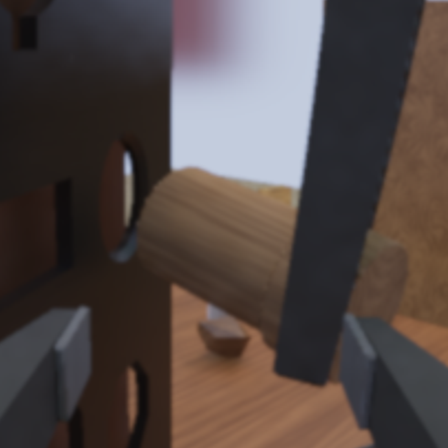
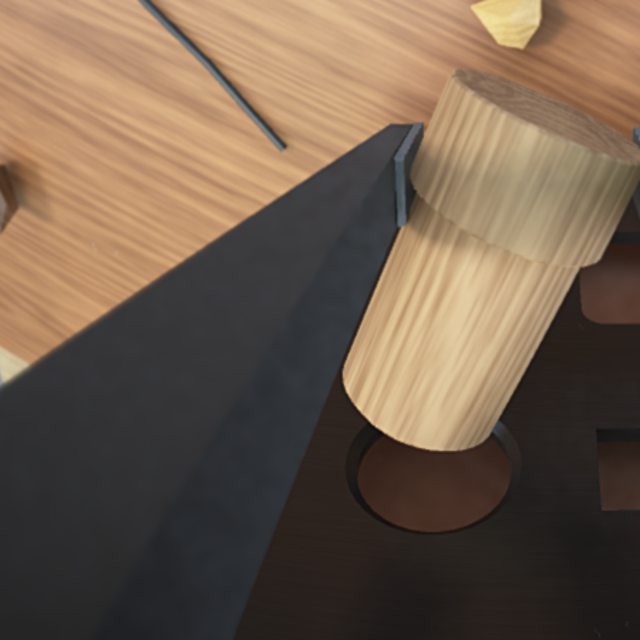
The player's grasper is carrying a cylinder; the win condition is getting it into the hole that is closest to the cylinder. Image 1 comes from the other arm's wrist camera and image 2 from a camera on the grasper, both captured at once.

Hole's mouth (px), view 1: (125, 197)
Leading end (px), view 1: (172, 218)
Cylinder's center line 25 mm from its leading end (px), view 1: (244, 253)
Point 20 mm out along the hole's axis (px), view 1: (196, 201)
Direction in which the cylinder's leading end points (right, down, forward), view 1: [-0.74, -0.40, 0.54]
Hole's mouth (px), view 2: (432, 462)
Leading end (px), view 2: (416, 402)
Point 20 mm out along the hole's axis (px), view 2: (426, 397)
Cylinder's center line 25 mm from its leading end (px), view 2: (464, 300)
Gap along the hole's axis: 0.012 m
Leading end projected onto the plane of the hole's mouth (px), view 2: (420, 440)
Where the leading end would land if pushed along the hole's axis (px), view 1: (130, 215)

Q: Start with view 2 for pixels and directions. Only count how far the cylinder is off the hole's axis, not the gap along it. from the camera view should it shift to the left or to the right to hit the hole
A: to the right

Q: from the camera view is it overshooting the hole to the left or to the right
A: to the left

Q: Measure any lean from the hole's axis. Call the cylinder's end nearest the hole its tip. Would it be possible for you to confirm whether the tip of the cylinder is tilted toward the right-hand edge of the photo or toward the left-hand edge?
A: It is tilted toward the left-hand edge.

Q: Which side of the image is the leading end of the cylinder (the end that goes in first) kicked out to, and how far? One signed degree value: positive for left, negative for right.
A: 25°

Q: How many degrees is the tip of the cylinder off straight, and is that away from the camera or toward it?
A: 8°, toward the camera

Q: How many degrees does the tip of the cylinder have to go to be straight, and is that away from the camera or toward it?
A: 8°, away from the camera

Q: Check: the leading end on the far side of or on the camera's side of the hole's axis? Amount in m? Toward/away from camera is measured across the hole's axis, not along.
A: 0.006 m to the far side

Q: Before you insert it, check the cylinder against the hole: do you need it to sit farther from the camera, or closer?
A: Closer
